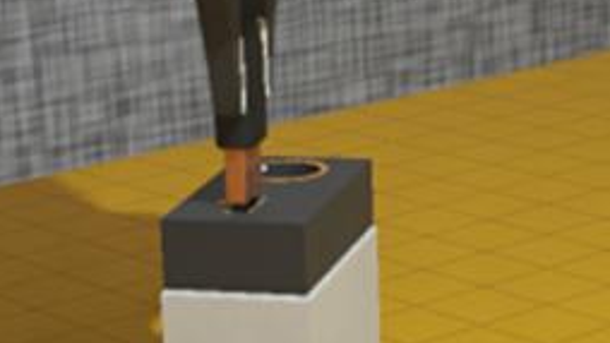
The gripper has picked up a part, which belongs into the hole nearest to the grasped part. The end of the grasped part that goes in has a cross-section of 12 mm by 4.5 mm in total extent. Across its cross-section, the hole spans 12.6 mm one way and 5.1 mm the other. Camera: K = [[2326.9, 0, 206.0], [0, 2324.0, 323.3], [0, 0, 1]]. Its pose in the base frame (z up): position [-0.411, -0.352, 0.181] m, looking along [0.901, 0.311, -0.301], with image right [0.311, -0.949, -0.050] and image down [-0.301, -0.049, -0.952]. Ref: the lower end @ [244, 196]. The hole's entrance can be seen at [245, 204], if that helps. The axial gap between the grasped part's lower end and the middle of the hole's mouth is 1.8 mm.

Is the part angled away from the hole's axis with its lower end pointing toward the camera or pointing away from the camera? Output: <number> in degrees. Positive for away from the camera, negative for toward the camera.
0

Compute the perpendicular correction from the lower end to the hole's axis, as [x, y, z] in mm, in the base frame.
[0.0, -0.1, 0.0]

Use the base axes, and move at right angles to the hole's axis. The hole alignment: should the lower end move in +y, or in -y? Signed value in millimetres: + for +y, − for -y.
0

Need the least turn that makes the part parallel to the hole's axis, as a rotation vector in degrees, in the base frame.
[0, 0, 0]

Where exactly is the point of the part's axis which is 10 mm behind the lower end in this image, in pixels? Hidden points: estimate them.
[242, 151]

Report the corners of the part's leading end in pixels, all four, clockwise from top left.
[226, 203], [242, 189], [262, 189], [246, 204]

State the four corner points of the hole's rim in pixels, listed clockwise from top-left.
[225, 211], [242, 196], [265, 197], [248, 212]

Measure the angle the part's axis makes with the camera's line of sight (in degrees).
75 deg

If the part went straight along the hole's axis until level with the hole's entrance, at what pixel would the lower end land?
[245, 204]

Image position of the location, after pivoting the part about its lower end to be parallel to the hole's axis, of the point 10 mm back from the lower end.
[242, 151]
